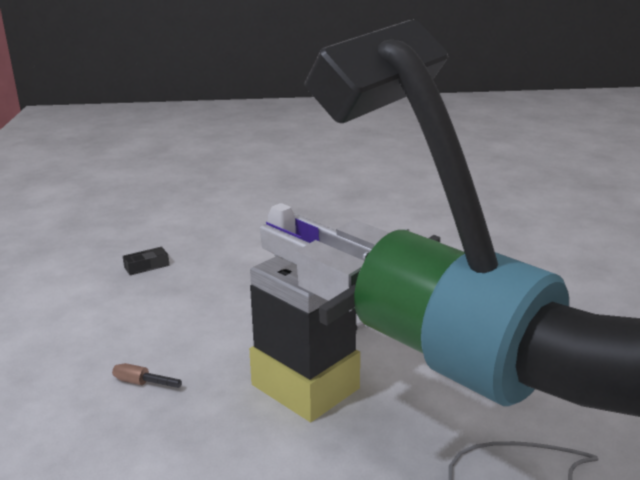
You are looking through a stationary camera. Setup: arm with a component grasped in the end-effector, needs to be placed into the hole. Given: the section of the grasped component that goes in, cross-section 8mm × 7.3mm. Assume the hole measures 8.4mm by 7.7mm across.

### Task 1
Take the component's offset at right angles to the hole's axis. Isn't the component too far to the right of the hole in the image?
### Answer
No

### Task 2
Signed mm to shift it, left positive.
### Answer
-1.3 mm
